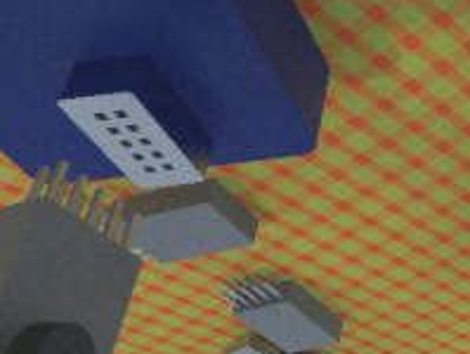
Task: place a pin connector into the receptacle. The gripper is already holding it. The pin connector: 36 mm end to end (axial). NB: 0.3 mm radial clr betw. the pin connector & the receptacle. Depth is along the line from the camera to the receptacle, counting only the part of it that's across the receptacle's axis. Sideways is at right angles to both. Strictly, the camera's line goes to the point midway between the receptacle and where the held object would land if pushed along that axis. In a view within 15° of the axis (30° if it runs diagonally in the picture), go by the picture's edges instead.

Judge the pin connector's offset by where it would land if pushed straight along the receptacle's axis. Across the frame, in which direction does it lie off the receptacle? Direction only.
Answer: left
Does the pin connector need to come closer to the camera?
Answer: No.
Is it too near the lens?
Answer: Yes
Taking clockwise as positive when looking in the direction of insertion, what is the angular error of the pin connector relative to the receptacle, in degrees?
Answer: -11.7°
